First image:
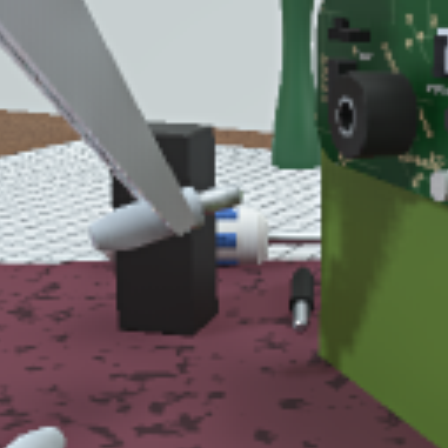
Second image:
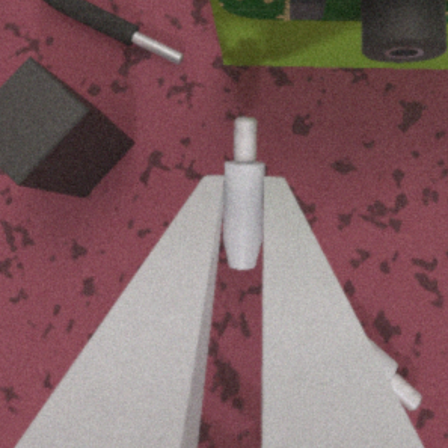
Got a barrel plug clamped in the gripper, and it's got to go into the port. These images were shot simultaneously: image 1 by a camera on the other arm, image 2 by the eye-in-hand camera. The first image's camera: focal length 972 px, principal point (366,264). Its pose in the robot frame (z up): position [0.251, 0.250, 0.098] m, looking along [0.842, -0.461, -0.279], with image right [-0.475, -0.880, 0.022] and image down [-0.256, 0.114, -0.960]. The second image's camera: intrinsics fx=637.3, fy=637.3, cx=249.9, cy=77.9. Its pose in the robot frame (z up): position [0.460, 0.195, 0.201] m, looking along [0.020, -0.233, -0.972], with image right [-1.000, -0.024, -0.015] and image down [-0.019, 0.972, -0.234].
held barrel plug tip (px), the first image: (239,192)
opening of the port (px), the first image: (346,116)
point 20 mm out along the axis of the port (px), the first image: (256,121)
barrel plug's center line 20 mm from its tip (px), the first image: (159,217)
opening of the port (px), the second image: (404,52)
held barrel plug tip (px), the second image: (245,117)
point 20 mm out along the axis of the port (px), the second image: (407,146)
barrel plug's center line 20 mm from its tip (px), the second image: (243,200)
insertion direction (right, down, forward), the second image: [0.02, -0.97, 0.23]
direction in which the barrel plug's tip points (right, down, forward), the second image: [0.03, -1.00, 0.02]
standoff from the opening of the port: 10.8 mm
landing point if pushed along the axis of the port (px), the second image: (246,74)
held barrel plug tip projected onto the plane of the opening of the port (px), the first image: (281,189)
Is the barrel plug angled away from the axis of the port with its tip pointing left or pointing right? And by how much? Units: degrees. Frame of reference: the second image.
1° right
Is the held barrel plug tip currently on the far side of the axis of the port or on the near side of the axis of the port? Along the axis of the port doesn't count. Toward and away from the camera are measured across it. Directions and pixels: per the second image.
far side
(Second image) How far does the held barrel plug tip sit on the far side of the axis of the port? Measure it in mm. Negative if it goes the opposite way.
18.7
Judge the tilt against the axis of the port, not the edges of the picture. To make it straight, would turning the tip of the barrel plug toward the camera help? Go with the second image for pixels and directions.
No
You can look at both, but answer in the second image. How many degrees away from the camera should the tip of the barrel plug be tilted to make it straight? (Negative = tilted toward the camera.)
12°
